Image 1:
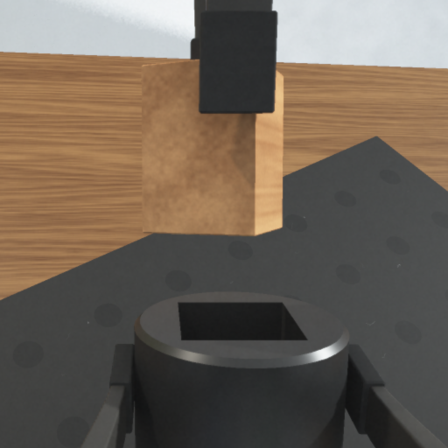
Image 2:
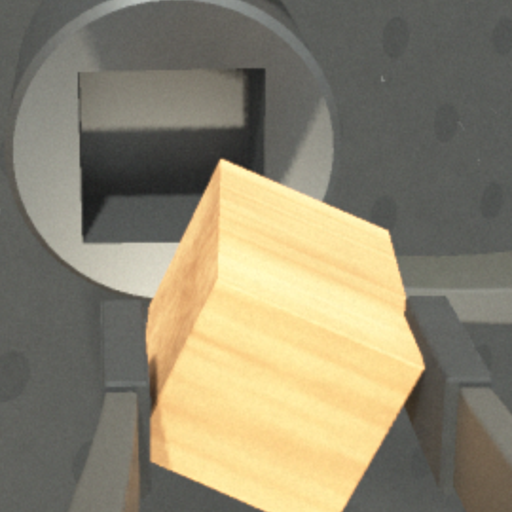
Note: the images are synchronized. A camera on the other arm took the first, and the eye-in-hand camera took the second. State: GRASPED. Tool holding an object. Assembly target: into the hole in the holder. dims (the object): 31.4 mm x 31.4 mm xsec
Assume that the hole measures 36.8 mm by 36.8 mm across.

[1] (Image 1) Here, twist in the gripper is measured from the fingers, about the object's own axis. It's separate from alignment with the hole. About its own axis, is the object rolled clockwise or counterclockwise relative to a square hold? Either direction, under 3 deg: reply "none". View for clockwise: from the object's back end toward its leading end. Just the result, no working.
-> Clockwise

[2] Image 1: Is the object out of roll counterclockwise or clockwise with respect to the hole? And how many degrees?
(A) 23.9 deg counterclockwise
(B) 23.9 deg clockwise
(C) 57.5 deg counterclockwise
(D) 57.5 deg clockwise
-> B

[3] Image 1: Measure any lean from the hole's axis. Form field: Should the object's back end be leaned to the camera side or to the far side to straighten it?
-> The back end should be leaned 6.1° to the camera side.

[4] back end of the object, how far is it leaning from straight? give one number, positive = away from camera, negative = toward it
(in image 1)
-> +6.1°

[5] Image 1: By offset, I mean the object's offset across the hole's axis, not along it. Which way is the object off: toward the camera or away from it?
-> Toward the camera, 16 mm.

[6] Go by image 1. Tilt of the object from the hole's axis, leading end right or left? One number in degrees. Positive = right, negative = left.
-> +0.9

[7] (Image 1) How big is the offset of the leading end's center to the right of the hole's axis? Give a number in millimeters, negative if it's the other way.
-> -7

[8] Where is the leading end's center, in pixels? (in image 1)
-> (215, 230)

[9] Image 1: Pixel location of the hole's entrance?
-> (236, 319)

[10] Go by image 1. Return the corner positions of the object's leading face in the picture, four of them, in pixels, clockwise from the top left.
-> (142, 233), (184, 225), (282, 228), (254, 236)

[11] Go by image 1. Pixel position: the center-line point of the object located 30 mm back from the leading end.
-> (215, 124)

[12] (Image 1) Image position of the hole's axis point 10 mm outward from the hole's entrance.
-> (237, 289)

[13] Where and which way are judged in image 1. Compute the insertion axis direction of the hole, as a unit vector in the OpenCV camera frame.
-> [0.00, 0.98, 0.18]

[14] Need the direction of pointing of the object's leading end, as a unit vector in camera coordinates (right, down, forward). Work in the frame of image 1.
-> [0.00, 1.00, 0.07]

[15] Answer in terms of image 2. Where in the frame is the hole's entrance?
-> (171, 157)

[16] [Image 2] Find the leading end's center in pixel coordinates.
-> (266, 268)

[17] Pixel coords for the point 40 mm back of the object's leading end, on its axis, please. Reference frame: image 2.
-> (272, 392)

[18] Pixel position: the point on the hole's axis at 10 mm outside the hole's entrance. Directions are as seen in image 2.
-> (175, 177)

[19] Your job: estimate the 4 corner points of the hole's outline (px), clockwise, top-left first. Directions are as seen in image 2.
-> (77, 72), (265, 68), (263, 240), (82, 243)

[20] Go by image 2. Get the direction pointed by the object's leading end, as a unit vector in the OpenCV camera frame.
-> [0.13, -0.27, 0.95]

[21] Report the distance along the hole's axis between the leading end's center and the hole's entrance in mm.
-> 32 mm

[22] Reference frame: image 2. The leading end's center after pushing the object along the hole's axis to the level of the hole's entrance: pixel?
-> (245, 196)

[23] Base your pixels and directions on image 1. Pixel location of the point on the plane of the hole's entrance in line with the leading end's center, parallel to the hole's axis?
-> (213, 335)

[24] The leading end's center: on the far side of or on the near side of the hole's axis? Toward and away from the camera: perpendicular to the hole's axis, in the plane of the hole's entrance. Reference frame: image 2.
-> Far side

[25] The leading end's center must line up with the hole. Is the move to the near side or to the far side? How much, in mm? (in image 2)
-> Near side, 12 mm
